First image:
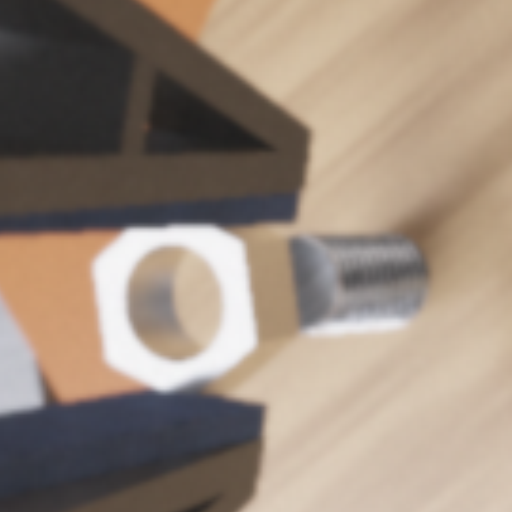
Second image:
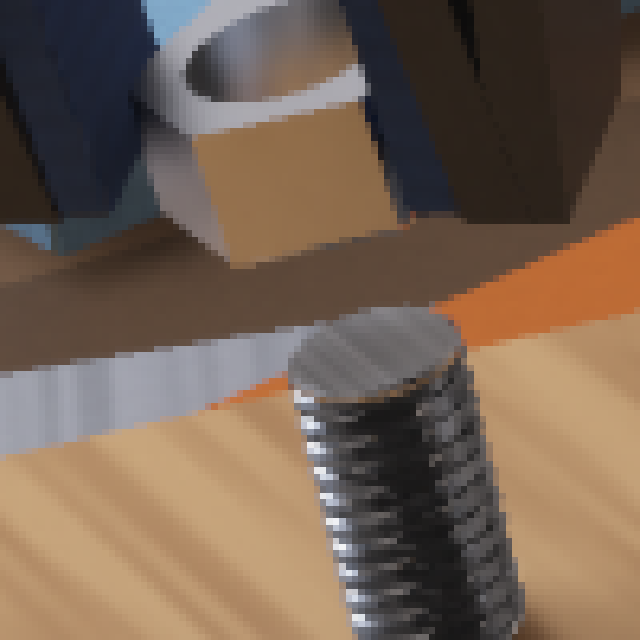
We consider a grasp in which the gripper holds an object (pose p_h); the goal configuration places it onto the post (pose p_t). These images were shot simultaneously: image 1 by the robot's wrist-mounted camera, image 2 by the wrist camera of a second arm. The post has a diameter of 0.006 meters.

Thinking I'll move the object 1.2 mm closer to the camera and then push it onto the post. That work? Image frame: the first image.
No. Swing the object's back end 4 degrees up in the image, pivoting on its leading end. Then make that move, and push it straight on.
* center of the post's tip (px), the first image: [296, 283]
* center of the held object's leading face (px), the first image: [224, 294]
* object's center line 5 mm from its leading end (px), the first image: [175, 302]
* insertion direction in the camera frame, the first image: [0.39, 0.01, 0.92]
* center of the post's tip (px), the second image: [373, 348]
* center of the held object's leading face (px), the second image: [328, 182]
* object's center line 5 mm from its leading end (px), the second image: [286, 51]
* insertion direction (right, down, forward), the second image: [0.15, 0.89, 0.43]
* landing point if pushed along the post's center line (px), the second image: [365, 331]
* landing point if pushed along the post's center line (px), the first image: [278, 292]
